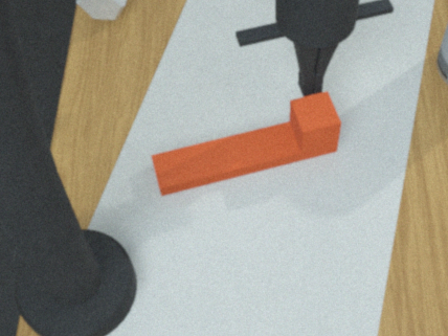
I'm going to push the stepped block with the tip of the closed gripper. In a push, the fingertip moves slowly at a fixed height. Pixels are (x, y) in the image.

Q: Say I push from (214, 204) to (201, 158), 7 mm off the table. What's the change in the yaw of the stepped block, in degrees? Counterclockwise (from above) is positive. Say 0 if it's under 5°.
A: -20
